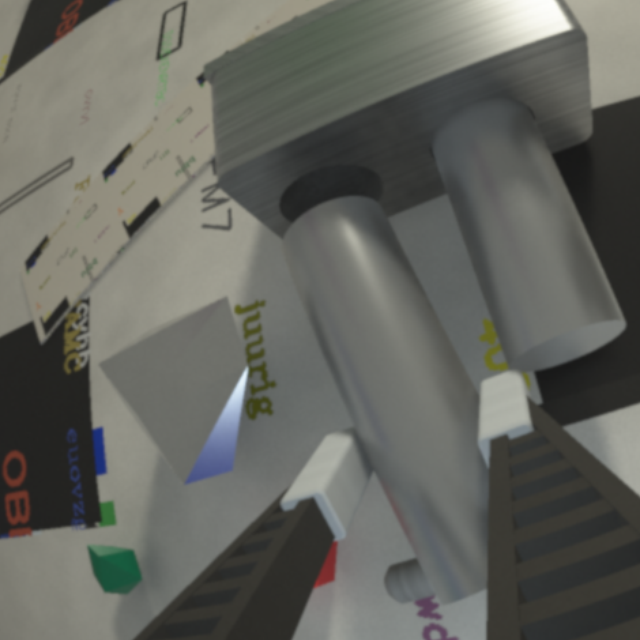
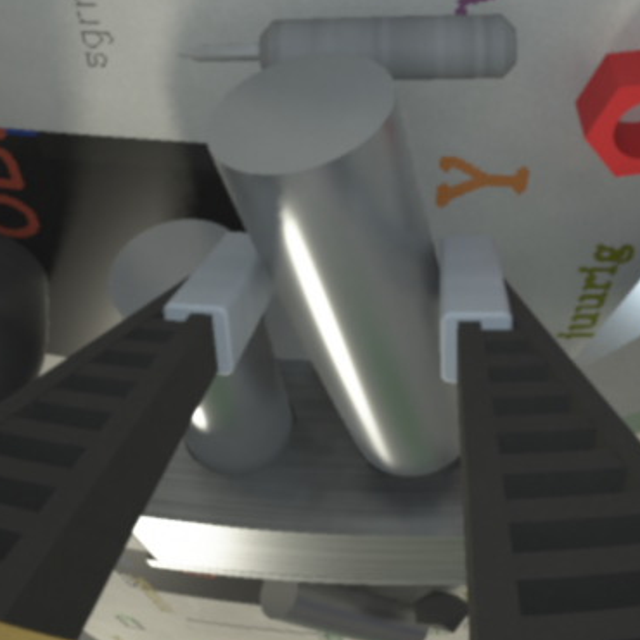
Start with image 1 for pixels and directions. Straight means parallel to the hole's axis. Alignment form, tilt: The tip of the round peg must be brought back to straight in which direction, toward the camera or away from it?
The tip must be brought back 3° toward the camera.
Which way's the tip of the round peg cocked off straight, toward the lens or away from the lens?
Away
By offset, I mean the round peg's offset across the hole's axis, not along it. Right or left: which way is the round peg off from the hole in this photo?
It's off to the left.
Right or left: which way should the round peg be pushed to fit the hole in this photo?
It should be pushed to the right.
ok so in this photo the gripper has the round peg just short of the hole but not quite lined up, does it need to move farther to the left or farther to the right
farther to the right
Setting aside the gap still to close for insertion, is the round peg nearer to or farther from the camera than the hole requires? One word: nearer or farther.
nearer
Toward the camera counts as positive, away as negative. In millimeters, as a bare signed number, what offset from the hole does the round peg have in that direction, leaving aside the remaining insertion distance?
4
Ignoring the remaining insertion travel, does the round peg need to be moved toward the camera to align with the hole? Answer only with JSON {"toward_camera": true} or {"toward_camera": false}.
{"toward_camera": false}
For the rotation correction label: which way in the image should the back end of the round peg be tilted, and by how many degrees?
Left, 9°
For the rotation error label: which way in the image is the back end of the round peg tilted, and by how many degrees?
Right, 9°
